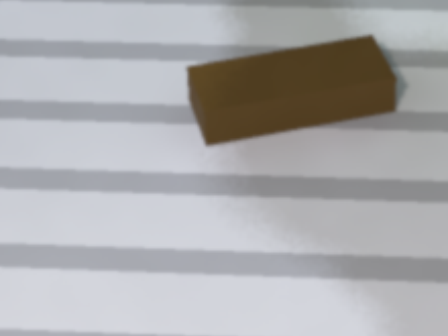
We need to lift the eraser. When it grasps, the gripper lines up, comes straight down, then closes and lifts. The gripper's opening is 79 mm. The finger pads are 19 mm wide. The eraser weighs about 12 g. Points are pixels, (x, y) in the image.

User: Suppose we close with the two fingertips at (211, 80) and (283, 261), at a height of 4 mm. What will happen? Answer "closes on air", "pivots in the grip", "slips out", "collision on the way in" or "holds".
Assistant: holds
